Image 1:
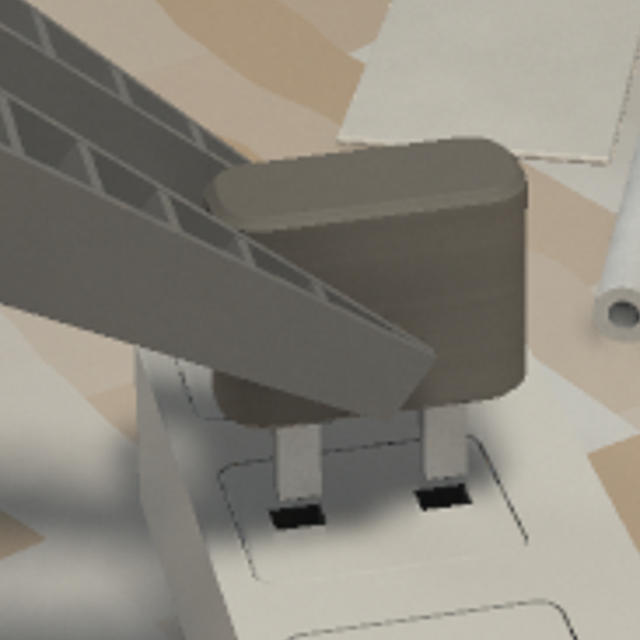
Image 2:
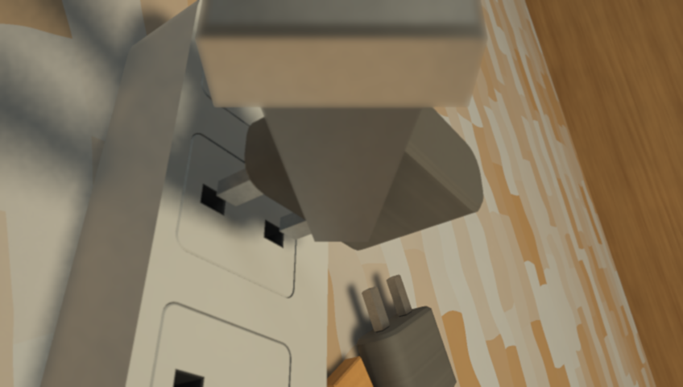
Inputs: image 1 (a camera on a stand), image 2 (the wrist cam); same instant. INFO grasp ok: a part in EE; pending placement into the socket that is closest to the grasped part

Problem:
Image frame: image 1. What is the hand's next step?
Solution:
It's lined up and straight, so slide it straight in.
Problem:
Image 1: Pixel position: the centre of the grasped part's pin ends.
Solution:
(370, 482)
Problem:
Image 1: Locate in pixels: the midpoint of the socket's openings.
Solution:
(370, 507)
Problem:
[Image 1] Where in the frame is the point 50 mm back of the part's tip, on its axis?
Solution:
(365, 185)
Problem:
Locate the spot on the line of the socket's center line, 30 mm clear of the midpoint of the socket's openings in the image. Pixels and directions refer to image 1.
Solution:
(369, 333)
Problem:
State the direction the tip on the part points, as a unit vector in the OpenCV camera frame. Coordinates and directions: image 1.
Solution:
[0.02, 0.90, 0.43]
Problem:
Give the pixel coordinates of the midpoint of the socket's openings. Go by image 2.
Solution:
(245, 217)
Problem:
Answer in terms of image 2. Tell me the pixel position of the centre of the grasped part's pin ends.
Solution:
(257, 212)
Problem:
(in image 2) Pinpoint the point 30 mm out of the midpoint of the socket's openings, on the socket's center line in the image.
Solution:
(339, 179)
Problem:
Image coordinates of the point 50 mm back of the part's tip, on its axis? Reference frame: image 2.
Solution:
(430, 140)
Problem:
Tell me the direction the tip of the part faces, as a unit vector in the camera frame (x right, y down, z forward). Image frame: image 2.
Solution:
[-0.80, 0.32, 0.51]
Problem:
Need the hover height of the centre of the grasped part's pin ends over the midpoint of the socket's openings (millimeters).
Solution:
4.3 mm
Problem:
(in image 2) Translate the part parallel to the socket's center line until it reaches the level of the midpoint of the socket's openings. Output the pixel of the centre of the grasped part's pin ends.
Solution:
(245, 217)
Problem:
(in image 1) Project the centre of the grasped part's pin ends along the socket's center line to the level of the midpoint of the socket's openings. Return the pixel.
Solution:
(370, 507)
